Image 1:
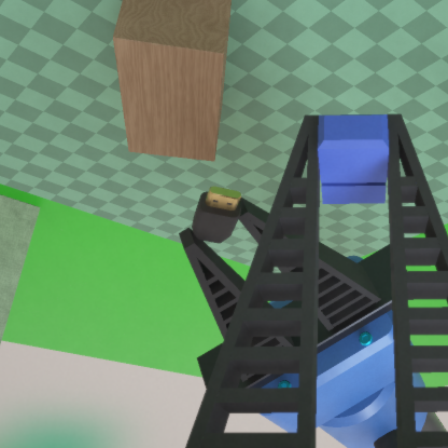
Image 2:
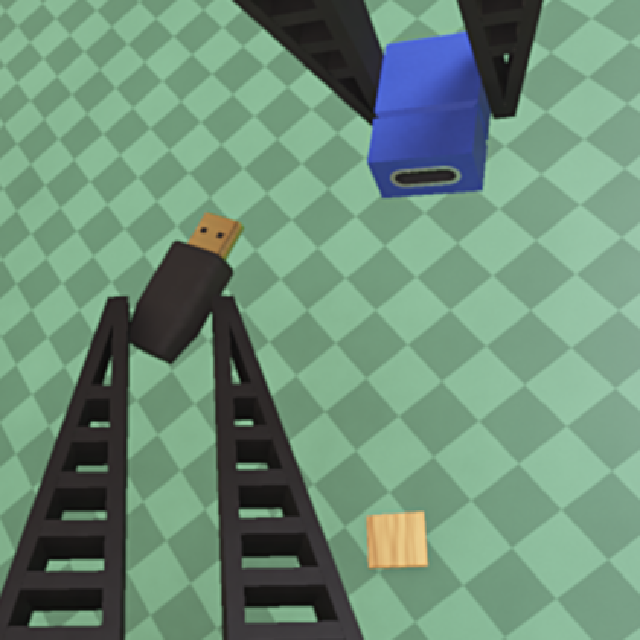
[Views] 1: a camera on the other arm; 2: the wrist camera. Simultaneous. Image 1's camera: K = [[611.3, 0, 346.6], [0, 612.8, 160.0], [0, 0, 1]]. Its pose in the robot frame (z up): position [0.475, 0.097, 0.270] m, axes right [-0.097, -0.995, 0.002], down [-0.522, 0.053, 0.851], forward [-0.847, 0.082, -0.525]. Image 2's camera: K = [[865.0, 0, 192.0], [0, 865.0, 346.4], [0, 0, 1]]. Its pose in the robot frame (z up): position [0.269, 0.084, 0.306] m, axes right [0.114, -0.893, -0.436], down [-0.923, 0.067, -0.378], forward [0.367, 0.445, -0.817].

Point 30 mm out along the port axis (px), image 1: (354, 243)

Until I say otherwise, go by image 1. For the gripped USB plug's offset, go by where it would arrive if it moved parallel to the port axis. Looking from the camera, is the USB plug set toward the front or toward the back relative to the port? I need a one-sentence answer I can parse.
It is set toward the back.
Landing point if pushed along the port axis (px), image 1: (222, 183)
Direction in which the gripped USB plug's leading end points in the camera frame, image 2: [0.49, -0.86, 0.15]
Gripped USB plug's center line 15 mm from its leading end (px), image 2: (180, 296)
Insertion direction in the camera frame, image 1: [-0.01, -0.57, -0.82]
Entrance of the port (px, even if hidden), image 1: (353, 187)
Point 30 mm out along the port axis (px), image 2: (400, 361)
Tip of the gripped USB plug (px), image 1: (225, 192)
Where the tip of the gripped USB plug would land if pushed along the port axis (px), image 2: (230, 198)

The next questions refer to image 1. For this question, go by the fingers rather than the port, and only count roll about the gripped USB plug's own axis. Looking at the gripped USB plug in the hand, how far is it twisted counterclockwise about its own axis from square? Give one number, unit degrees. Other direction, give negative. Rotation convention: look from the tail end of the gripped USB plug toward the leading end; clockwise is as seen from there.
34

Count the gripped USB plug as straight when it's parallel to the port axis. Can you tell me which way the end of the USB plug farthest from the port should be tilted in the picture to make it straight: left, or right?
Right

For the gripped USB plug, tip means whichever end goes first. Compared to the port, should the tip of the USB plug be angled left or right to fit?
Left.
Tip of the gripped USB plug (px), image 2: (225, 219)
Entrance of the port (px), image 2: (424, 176)
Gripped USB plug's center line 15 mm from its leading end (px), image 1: (215, 217)

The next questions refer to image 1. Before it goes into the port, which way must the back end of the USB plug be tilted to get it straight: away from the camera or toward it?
The back end must be tilted 6° toward the camera.

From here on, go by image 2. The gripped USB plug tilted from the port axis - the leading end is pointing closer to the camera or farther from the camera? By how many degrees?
11° closer

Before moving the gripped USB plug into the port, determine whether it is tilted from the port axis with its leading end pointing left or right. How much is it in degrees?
18° right

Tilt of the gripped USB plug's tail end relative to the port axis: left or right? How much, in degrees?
18° left
